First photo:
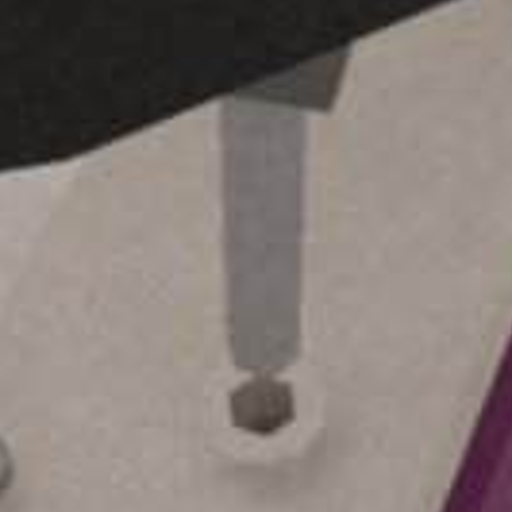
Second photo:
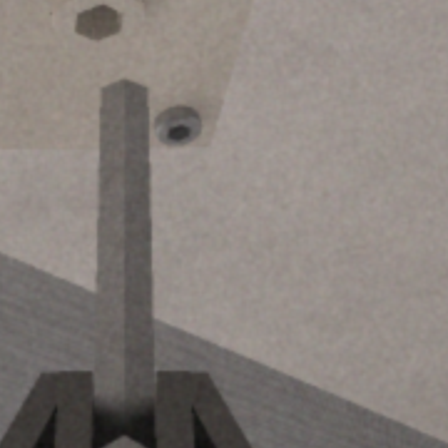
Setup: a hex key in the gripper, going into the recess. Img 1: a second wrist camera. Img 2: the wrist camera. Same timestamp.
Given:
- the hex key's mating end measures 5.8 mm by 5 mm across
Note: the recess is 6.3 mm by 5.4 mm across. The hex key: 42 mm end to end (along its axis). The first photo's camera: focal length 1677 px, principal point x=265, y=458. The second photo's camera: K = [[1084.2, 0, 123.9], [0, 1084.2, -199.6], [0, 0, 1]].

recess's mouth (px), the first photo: x=262, y=405
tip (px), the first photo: x=263, y=352
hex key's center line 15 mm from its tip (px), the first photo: x=262, y=218
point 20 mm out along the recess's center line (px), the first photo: x=249, y=267
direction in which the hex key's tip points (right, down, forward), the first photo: [0.00, 0.57, 0.82]
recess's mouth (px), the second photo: x=99, y=23
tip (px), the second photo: x=124, y=93
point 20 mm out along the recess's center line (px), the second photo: x=119, y=172
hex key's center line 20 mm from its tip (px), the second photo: x=124, y=268
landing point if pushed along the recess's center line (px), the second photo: x=112, y=16
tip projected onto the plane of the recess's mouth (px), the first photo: x=269, y=423

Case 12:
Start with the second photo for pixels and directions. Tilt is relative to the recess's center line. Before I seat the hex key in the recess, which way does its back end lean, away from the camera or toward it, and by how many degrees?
Toward the camera, by 1.5 degrees.

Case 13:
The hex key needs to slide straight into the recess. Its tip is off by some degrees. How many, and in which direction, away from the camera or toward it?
1.5 degrees, away from the camera.

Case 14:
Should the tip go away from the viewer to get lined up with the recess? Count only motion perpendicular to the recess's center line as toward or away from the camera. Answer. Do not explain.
yes

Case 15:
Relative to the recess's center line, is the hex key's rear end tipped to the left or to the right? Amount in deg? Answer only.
6.8° left

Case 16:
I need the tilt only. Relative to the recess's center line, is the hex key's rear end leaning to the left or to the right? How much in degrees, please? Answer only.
6.8° left

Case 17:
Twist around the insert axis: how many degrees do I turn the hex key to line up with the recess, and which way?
8.3°, clockwise

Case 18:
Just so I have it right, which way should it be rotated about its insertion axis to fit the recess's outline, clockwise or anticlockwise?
Clockwise

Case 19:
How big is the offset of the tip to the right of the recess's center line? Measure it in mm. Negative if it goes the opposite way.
1.6

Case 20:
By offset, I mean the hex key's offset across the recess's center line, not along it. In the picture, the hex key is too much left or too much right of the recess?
Too much right

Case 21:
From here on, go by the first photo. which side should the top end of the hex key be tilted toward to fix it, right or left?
left

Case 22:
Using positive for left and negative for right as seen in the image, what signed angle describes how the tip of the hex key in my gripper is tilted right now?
3.0°
